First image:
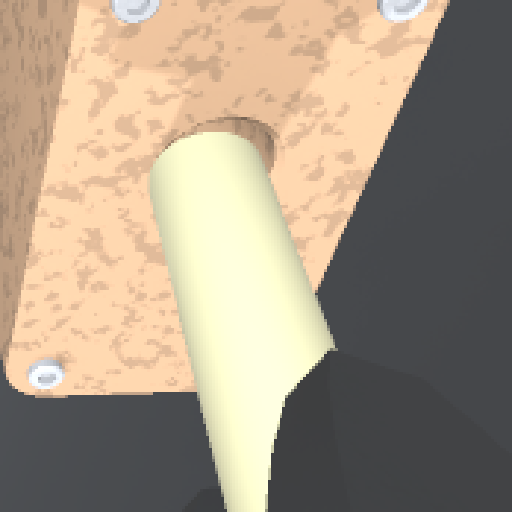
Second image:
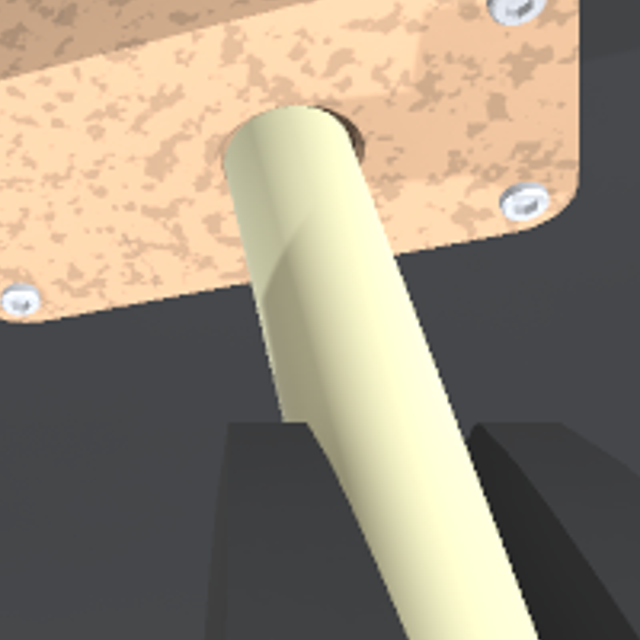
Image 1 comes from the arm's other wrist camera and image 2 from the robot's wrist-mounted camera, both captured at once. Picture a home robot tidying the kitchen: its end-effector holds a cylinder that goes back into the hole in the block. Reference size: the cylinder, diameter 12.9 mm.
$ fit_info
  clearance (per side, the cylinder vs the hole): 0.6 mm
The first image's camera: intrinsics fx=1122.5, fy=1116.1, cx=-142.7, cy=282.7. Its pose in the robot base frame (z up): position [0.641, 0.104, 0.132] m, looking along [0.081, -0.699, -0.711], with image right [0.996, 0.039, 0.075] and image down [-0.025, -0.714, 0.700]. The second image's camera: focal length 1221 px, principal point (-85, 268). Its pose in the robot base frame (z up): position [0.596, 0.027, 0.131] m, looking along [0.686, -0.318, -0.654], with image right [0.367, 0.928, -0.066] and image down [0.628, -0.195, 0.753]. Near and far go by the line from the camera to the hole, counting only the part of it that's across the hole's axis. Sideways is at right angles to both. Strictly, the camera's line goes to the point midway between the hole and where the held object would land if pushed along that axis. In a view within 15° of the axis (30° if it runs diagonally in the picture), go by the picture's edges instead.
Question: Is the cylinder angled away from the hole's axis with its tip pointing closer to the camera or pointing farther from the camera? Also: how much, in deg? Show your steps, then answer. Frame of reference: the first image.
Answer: If it were straight, the cylinder would be seen about 44° from end-on
It's seen about 37° from end-on
Its rear end leans 44 - 37 = 7° closer to the camera, so its tip points farther from the camera
Answer: farther, 7°
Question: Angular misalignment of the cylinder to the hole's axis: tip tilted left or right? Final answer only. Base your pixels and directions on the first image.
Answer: right
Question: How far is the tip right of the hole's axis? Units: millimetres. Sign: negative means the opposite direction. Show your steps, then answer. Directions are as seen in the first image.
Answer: Tip at (205, 178), hole at (216, 172)
Gap along the axis ≈ 1.1 mm
Pushed straight in, it lands at (202, 172)
Its miss has a component of 12.6 px left
Scale that way ≈ 9.13 px/mm
Offset = 12.6 / 9.13 = 1.4 mm
Answer: -1.4
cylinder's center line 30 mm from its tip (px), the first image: (262, 361)
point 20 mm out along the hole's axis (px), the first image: (275, 294)
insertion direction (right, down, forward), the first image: [-0.08, -0.70, 0.71]
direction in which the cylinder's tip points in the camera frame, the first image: [0.05, -0.65, 0.76]
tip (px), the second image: (286, 157)
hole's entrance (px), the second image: (288, 160)
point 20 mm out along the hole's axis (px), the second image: (315, 305)
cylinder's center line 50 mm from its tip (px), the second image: (405, 547)
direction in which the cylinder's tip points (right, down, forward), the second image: [0.05, -0.65, 0.76]
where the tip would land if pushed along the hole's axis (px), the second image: (285, 150)
